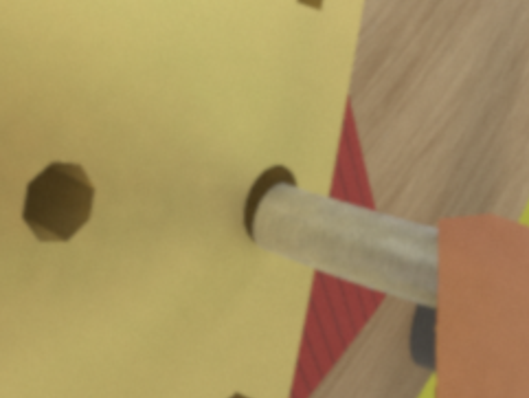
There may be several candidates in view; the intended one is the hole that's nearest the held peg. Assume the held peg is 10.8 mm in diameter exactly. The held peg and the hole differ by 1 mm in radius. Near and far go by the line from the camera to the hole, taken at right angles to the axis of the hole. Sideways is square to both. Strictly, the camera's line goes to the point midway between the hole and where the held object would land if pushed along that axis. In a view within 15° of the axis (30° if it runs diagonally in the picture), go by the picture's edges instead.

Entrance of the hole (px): (271, 204)
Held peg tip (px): (274, 216)
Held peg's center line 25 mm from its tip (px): (424, 265)
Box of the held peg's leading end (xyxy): [253, 184, 294, 249]
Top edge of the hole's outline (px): (284, 166)
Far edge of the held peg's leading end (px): (291, 221)

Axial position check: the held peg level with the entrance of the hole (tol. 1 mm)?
Yes
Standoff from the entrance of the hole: 1 mm
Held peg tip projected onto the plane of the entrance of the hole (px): (271, 215)
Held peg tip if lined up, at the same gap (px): (275, 205)

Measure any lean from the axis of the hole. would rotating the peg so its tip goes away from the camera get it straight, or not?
yes
